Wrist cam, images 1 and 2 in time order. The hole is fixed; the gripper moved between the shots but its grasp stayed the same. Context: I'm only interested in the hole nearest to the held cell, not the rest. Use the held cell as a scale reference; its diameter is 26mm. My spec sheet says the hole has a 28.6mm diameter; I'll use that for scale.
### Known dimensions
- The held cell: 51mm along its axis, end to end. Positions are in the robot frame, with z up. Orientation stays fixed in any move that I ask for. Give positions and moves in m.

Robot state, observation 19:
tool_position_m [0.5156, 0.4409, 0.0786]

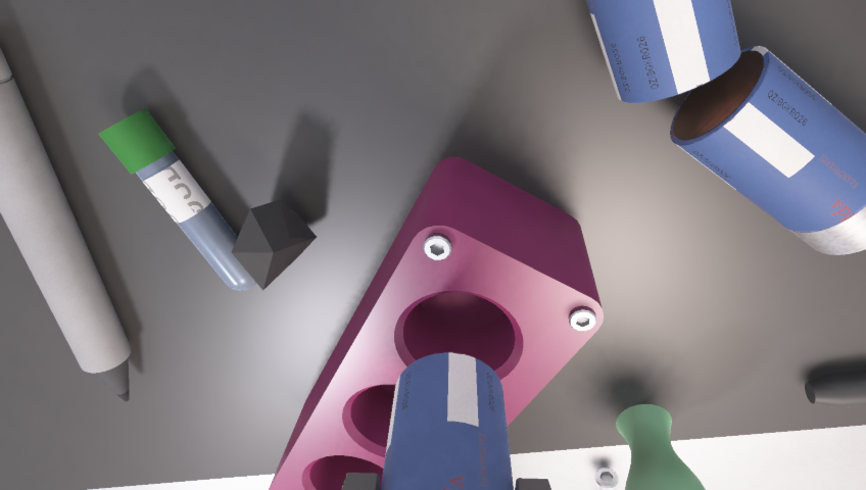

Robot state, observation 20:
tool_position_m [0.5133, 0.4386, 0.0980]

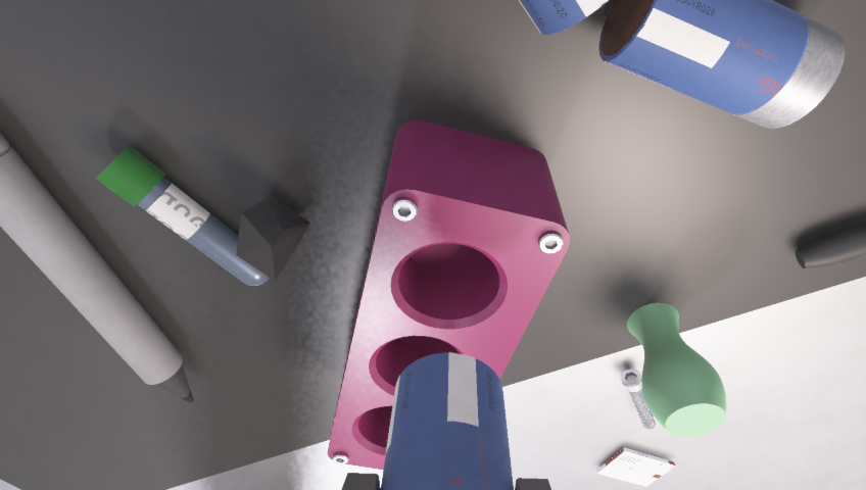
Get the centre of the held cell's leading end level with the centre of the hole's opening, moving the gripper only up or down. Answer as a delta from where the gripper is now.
[0.0000, 0.0000, -0.0304]
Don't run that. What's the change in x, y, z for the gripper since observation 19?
[-0.0023, -0.0023, 0.0194]
